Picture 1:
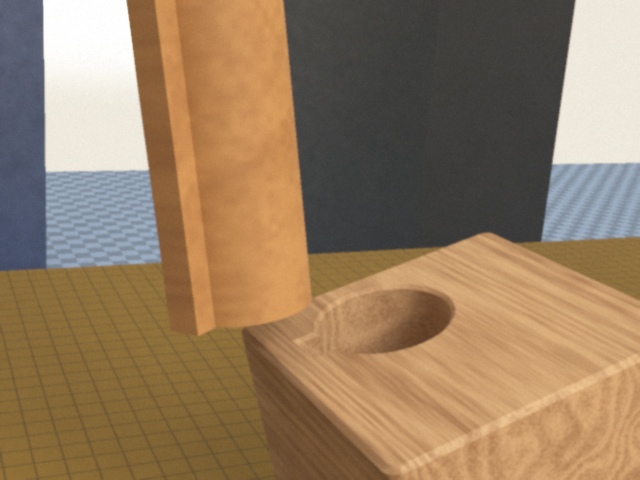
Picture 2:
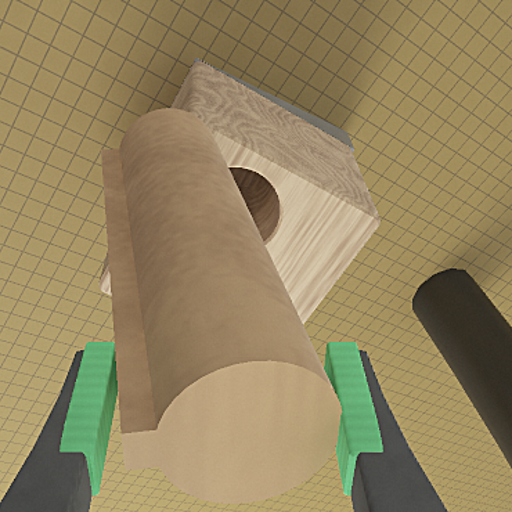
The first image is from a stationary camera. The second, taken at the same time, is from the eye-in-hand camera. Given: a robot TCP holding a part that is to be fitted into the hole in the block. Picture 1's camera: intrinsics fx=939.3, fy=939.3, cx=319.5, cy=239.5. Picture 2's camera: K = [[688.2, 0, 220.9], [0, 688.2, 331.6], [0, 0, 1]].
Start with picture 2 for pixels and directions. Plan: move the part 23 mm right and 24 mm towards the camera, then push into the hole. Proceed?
Not yet. That move goes the wrong way. Swing the part's tail end 9.4 degrees left, pivoting on its tip. Twist it 29.2 degrees clockwise, as seen from its tail end. Shift the part 23 mm right and 24 mm away from the camera. Then push it straight in.
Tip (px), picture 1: x=244, y=304
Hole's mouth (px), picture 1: x=383, y=316
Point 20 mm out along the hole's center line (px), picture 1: x=372, y=244
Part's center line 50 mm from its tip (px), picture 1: x=221, y=99
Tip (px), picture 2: x=168, y=158
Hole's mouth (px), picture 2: x=233, y=212
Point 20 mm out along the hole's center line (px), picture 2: x=234, y=238
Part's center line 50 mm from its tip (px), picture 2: x=188, y=224
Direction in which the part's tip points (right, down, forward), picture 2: [-0.17, -0.56, 0.81]
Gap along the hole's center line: 11 mm
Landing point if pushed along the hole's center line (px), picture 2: x=170, y=145
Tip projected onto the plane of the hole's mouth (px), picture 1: x=254, y=344
